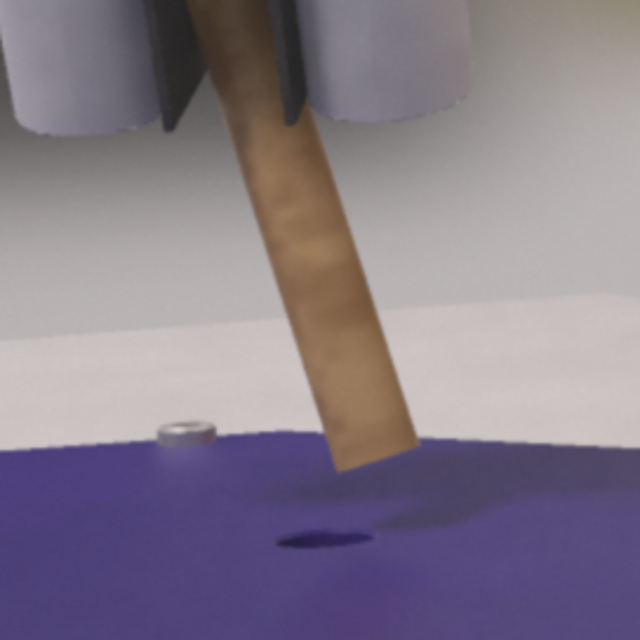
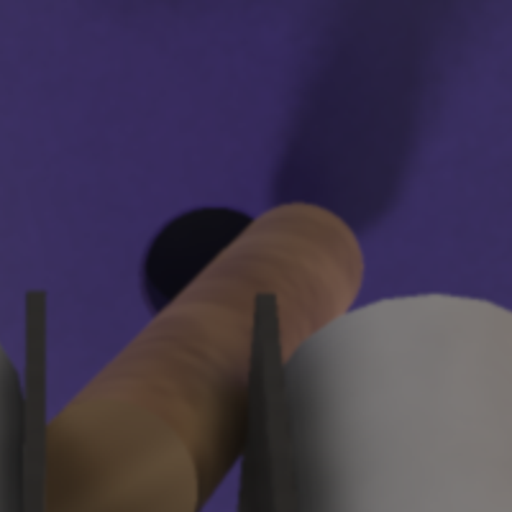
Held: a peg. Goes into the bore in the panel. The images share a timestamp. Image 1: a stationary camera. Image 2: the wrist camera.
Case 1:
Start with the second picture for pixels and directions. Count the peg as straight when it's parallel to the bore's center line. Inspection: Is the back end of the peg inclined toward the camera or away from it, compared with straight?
The back end is inclined 9° toward the camera.
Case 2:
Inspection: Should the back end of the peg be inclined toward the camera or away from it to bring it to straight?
The back end should be inclined 9° away from the camera.
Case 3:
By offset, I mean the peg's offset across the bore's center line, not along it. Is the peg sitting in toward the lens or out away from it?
in
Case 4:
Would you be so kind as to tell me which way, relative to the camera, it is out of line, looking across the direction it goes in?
Toward the camera
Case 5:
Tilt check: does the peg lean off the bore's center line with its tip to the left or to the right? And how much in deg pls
14° right
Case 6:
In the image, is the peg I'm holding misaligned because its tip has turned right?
Yes
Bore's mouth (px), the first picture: [325, 538]
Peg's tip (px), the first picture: [378, 459]
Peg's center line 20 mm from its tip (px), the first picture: [304, 227]
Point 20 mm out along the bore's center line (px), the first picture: [311, 293]
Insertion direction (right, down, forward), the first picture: [0.05, 1.00, 0.08]
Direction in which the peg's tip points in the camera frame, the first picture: [0.31, 0.95, -0.02]
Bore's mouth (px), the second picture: [213, 274]
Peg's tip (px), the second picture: [299, 266]
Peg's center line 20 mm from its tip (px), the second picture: [225, 351]
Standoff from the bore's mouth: 0.0060 m
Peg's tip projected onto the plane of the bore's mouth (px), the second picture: [289, 236]
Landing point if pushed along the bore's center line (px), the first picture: [382, 531]
